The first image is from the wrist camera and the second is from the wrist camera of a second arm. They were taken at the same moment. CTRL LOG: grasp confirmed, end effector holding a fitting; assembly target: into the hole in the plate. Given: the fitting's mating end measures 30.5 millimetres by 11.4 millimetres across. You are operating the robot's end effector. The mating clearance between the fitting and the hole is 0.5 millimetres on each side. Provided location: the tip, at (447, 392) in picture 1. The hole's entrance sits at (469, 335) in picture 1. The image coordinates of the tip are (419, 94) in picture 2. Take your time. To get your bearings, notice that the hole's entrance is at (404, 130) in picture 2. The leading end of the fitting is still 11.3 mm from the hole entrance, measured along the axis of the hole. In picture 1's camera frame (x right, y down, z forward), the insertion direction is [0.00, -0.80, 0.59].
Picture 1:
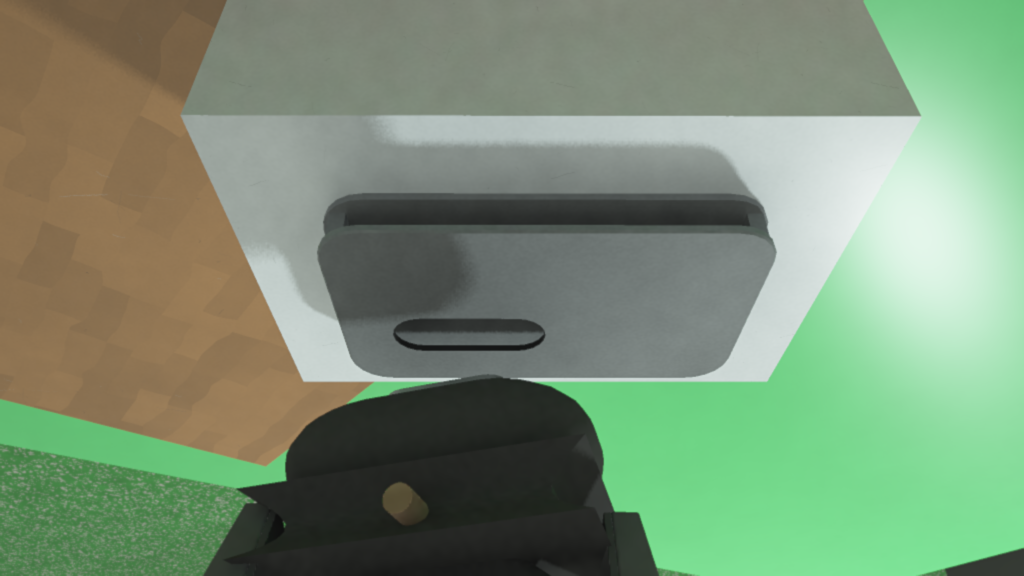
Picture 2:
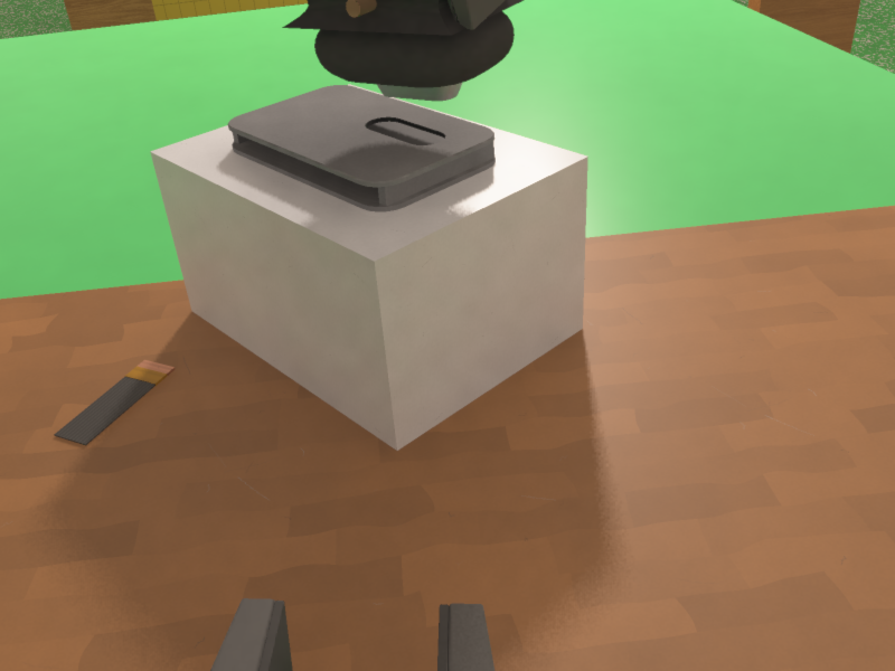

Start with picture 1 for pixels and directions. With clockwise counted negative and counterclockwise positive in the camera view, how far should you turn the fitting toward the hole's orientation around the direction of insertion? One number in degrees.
-14°
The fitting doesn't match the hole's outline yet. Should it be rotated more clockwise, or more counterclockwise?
It should be rotated more clockwise.
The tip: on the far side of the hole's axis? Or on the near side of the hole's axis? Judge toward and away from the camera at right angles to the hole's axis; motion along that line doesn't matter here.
far side
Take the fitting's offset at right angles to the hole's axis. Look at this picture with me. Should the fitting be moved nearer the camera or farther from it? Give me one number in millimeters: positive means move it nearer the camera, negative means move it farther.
+4.2 mm
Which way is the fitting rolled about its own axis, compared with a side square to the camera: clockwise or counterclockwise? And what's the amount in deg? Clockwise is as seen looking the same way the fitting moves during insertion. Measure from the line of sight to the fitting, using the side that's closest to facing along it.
counterclockwise, 18 degrees
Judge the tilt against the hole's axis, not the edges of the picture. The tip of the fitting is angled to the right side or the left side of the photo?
It is angled to the left side.
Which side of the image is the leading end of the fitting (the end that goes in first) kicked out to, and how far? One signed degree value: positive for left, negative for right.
3°
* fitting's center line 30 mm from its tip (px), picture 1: (448, 542)
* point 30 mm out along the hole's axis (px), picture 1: (463, 473)
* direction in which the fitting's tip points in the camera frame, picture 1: [-0.06, -0.80, 0.60]
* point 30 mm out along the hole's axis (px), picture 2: (395, 32)
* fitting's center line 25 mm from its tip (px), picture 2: (409, 8)
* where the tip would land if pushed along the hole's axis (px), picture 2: (422, 129)
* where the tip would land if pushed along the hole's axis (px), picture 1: (450, 345)
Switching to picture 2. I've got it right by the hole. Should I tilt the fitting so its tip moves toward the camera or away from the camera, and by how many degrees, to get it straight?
Tip away from the camera, 2°
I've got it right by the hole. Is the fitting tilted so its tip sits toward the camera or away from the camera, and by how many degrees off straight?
Tip toward the camera, 2°
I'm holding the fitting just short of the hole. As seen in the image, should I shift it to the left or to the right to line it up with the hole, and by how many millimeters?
To the left, 5.6 mm
